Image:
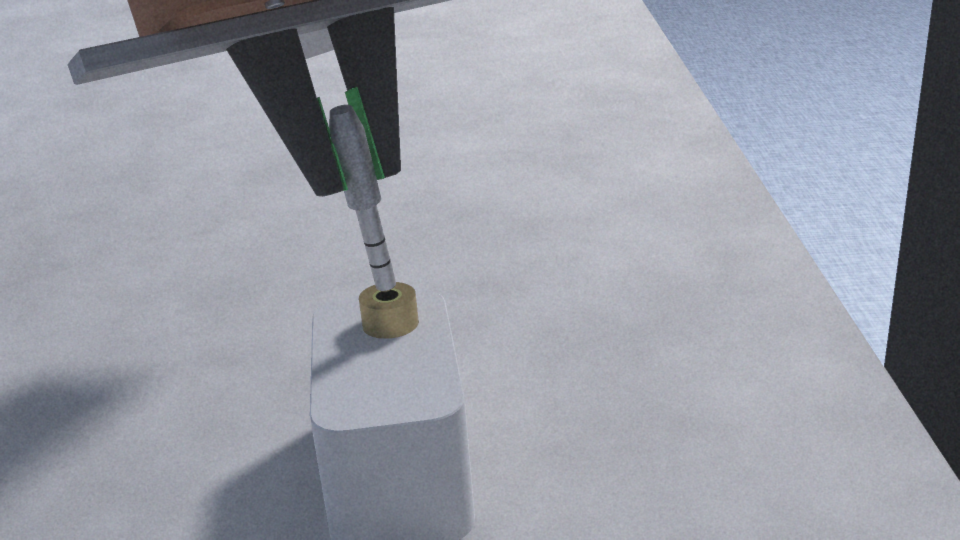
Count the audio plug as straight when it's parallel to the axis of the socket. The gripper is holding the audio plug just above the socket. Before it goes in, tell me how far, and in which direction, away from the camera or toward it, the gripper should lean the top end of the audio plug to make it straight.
4 degrees, away from the camera

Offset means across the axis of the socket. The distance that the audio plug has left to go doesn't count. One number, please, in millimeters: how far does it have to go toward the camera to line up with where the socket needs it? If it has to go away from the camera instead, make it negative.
-3.9 mm

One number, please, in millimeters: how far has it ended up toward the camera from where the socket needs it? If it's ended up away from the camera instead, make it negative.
+3.9 mm

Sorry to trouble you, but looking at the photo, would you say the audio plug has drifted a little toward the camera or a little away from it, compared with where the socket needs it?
toward

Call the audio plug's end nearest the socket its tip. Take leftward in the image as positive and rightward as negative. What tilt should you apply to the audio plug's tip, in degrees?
6°
